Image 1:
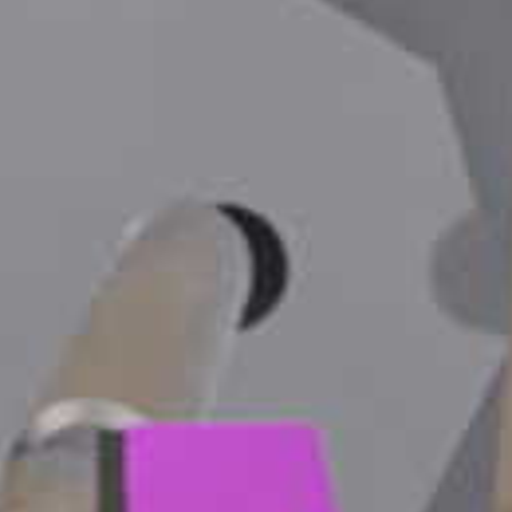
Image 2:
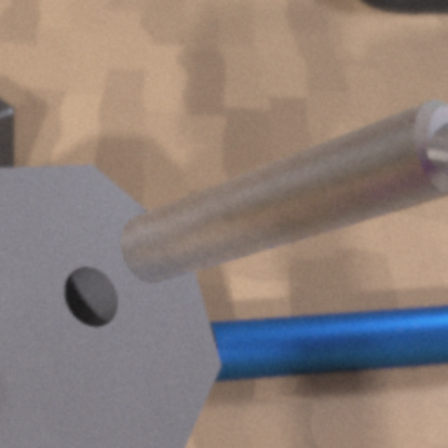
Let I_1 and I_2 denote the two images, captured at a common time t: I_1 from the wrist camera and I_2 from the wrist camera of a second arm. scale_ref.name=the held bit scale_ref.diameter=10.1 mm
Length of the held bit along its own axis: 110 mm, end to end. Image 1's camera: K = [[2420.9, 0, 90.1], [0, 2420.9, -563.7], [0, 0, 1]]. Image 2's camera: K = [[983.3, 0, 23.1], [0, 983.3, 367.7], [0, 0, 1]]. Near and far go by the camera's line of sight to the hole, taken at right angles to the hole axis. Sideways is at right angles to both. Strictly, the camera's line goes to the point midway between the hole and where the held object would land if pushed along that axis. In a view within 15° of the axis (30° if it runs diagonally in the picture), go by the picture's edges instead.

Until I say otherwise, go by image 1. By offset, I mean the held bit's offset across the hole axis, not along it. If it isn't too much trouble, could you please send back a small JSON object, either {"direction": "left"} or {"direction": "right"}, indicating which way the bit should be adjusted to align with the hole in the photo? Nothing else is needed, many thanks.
{"direction": "right"}
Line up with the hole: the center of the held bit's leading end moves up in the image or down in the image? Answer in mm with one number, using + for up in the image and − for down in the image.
-2.2
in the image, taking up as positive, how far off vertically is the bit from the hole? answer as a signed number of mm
+2.2 mm
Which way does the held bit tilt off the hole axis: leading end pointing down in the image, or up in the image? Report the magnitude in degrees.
up, 8°
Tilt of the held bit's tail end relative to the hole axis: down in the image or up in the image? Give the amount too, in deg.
down, 8°
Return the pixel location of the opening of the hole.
(227, 267)
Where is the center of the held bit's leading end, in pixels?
(185, 264)
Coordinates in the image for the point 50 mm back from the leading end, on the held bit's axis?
(88, 499)
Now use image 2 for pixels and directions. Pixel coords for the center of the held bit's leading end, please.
(143, 250)
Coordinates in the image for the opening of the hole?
(91, 296)
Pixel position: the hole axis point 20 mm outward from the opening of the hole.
(163, 254)
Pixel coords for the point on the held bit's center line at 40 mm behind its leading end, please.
(375, 170)
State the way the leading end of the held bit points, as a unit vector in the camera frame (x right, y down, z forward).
[-0.54, 0.12, 0.83]
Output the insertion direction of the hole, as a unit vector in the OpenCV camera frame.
[-0.46, 0.25, 0.85]
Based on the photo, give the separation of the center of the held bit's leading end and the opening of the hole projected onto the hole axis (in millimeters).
19.1 mm
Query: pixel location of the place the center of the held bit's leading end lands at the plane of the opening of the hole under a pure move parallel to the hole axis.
(77, 291)
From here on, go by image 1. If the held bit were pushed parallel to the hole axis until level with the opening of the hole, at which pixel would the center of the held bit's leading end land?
(208, 239)
